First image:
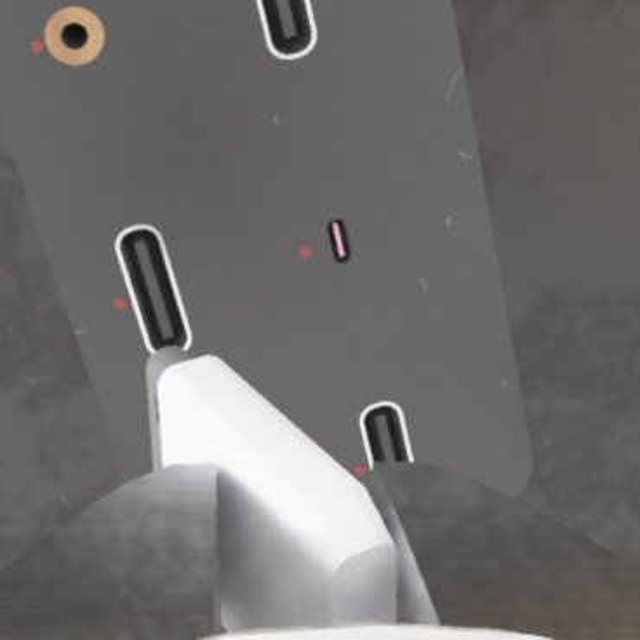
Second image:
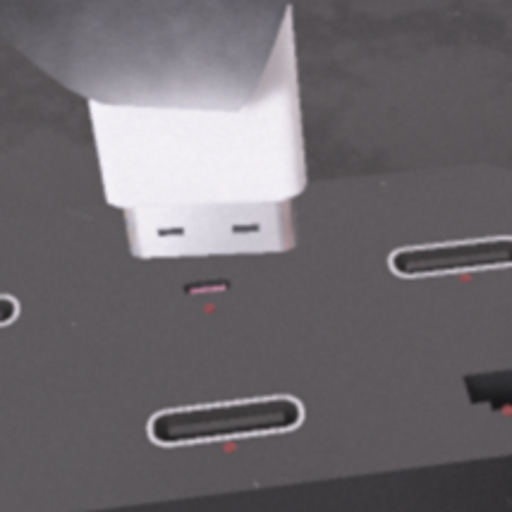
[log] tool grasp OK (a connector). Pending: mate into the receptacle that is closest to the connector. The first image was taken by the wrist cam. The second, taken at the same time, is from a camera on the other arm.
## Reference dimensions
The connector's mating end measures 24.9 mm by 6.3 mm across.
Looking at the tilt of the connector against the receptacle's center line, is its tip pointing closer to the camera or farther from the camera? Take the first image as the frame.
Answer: Farther
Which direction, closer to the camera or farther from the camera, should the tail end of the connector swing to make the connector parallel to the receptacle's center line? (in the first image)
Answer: Farther
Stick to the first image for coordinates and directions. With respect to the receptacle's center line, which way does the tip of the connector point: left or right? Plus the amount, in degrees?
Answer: Left, 21°
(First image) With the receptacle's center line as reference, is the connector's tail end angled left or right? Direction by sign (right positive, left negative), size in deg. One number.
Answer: +21
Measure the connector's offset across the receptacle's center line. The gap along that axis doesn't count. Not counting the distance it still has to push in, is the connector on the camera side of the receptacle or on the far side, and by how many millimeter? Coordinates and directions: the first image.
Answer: On the far side, 1.9 mm.
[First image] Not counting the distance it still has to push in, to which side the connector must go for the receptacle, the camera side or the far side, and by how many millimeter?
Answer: To the camera side, 1.9 mm.
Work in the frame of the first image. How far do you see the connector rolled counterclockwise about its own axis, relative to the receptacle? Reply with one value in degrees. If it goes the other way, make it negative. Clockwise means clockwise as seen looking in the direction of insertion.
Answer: -13
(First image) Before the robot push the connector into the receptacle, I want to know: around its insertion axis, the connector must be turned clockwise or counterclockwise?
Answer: Counterclockwise
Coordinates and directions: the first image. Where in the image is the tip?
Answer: (170, 427)
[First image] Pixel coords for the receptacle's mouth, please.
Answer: (154, 292)
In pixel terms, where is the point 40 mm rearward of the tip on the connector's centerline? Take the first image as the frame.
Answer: (330, 611)
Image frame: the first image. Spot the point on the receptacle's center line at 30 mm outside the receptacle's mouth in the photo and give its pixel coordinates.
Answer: (162, 389)
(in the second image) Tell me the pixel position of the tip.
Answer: (215, 248)
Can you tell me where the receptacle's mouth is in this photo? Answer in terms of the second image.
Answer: (226, 420)
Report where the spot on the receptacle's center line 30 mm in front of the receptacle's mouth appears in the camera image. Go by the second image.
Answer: (207, 286)
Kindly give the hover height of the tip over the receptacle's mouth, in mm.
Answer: 36.8 mm
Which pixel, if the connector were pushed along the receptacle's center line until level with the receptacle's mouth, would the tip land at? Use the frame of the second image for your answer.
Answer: (237, 417)
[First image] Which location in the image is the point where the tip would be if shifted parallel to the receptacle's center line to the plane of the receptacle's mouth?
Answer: (159, 301)
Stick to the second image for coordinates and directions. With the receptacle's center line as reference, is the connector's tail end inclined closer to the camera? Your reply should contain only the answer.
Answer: No
